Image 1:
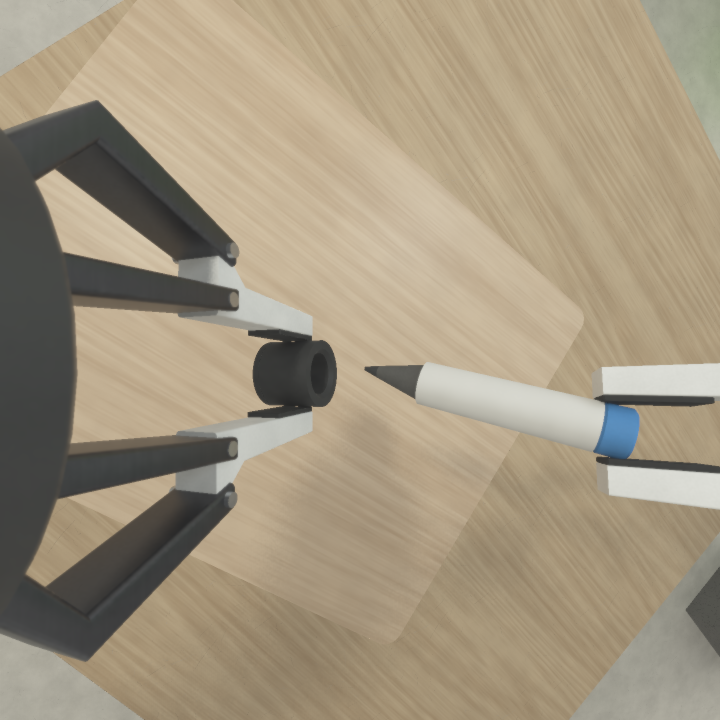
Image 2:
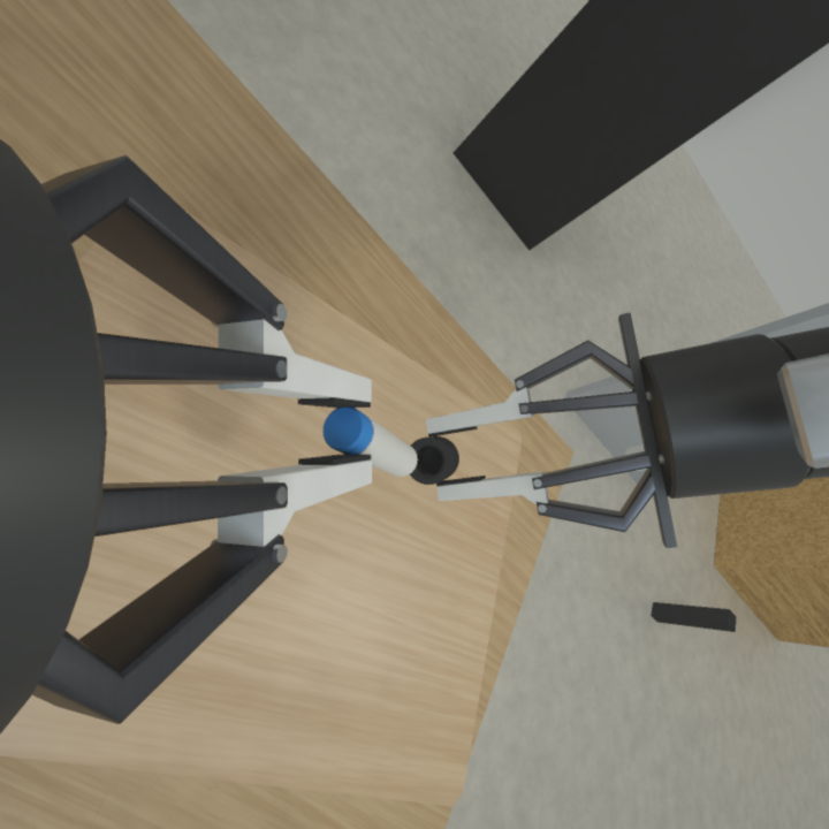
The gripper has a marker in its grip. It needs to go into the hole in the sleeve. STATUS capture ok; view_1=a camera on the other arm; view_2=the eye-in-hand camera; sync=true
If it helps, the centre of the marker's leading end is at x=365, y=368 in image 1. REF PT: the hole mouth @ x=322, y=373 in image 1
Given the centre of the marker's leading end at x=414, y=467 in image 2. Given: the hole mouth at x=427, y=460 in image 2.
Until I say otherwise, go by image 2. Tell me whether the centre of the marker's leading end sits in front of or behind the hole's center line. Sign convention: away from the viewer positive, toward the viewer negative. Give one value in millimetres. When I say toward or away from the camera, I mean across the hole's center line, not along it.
3.6
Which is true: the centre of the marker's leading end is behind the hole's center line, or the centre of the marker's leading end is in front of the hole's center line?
Behind
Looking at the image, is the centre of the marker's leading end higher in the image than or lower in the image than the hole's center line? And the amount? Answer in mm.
Lower, 1.8 mm
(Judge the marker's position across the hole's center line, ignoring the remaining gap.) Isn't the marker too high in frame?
No
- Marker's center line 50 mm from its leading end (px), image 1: x=477, y=396
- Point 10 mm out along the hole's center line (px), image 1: x=342, y=373
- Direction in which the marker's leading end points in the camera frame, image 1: [-0.89, -0.22, 0.41]
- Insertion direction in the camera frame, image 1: [-0.93, 0.01, 0.37]
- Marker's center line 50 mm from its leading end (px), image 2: x=387, y=452
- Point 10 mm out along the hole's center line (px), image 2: x=423, y=462
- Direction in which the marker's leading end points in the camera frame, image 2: [0.28, 0.26, 0.92]
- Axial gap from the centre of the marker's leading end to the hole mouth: 19.6 mm
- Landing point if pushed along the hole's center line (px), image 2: x=423, y=465
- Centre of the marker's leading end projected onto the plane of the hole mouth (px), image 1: x=326, y=368
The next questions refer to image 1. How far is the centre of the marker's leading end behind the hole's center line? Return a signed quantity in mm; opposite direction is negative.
3.3
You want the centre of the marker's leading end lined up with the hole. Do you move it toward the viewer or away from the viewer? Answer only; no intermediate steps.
Toward
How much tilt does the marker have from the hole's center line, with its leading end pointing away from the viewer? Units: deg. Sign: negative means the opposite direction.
2.4
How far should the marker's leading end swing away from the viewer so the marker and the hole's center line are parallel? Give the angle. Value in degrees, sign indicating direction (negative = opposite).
-2.4
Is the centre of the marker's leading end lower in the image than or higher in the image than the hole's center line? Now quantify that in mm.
Higher, 2.2 mm
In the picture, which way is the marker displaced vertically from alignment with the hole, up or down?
Up
